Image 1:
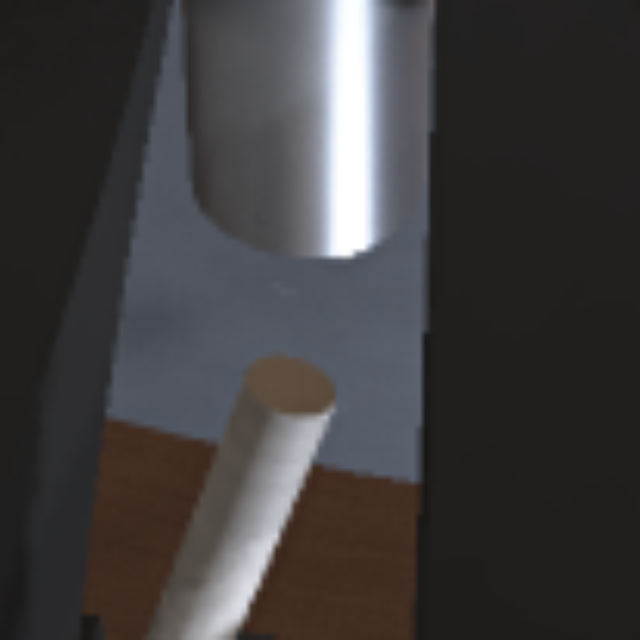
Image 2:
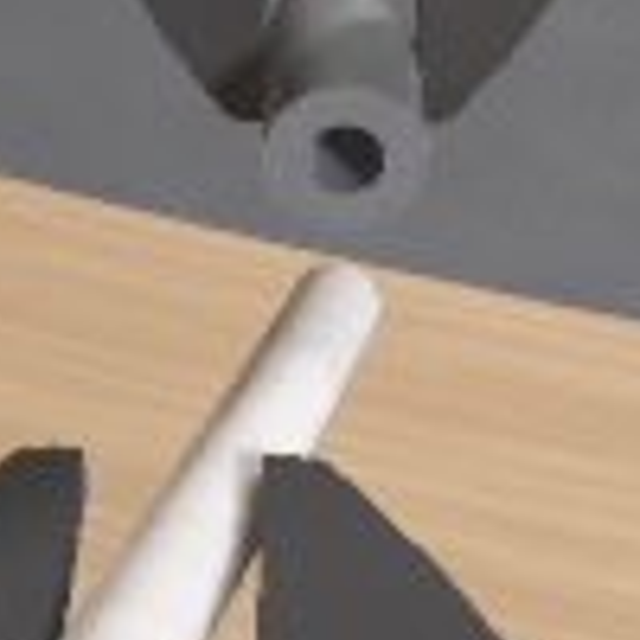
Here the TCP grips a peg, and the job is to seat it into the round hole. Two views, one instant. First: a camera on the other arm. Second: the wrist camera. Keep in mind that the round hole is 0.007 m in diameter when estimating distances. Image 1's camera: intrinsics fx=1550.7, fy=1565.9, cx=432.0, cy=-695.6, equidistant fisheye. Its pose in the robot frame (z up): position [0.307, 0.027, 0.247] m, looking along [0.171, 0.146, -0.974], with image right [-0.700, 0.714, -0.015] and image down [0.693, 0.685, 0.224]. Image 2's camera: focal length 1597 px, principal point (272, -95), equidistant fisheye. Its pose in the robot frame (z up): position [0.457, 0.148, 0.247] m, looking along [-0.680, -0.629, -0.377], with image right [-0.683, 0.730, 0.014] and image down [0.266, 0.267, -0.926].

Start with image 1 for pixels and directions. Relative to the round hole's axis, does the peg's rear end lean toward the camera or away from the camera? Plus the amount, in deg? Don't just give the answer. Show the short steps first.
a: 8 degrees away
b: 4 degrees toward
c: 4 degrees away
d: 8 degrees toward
Tip at (291, 386)
30 mm back along its center line: (196, 621)
If it were straight, that would be at (297, 590)
The difference has a component of 40.8 px toward the camera
At about 9.55 px/mm, that's 40.8 / 9.55 = 4.3 mm
Its rear end leans asin(4.3 / 30) = 8° that way, so its tip points away from the camera
So: d
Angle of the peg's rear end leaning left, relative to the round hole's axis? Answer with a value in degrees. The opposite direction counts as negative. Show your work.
Tip at (291, 386)
30 mm back along its center line: (196, 621)
If it were straight, that would be at (297, 590)
The difference has a component of 99.5 px left
At about 12.31 px/mm, that's 99.5 / 12.31 = 8.1 mm
Its rear end leans asin(8.1 / 30) = 16° that way, so its tip points right
So: 16
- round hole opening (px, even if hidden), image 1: (307, 176)
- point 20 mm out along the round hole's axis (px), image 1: (308, 369)
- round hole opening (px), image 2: (345, 160)
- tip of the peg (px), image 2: (336, 302)
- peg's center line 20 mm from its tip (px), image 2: (264, 427)
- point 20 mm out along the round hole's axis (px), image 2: (351, 290)
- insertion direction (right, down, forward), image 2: [0.02, -0.36, 0.93]
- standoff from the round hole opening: 21.9 mm
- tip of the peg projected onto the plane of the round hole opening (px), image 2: (331, 158)
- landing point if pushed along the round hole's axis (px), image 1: (288, 176)
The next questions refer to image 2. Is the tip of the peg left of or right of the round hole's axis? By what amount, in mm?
1.2 mm left
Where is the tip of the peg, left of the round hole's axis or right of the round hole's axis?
left
